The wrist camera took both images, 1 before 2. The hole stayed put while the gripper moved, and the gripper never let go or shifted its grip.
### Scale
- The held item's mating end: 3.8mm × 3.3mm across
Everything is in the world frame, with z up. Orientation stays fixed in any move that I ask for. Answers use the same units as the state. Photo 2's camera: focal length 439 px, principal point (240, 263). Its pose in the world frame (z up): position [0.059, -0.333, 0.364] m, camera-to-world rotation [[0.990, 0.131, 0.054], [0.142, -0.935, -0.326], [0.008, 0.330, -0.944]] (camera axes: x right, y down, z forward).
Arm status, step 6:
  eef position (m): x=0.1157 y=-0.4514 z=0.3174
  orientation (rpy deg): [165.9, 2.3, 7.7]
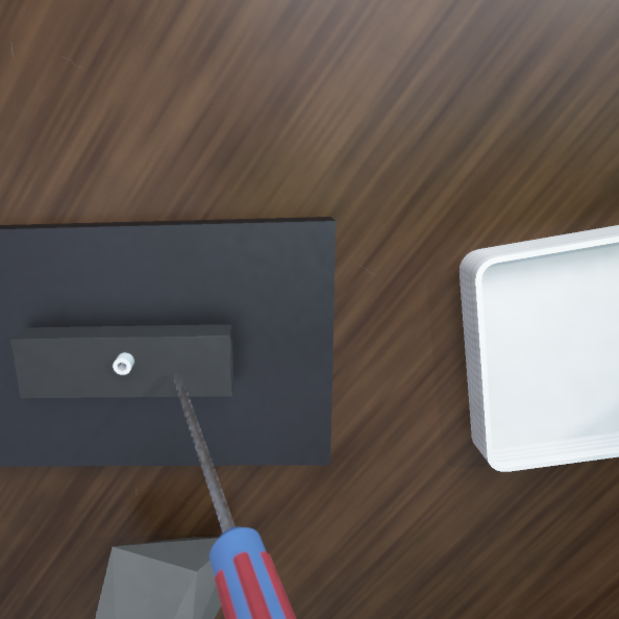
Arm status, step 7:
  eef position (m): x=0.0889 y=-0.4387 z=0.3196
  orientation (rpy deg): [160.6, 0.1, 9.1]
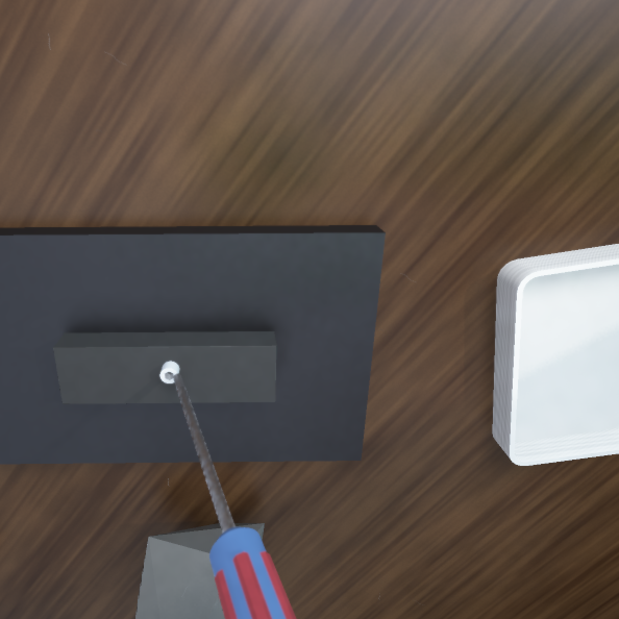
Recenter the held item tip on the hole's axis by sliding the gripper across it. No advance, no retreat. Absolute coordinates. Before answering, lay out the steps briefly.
Now at x=0.0889 y=-0.4387 z=0.3196
Move by x=-0.0036 y=-0.0012 z=0.0000
x: 0.0889 - 0.0036 = 0.0853
y: -0.4387 - 0.0012 = -0.4399
z: 0.3196 + 0.0000 = 0.3196
=> x=0.0853 y=-0.4399 z=0.3196
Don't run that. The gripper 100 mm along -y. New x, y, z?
x=0.0889 y=-0.5387 z=0.3196
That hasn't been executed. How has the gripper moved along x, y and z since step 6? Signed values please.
x=-0.0268 y=0.0127 z=0.0022
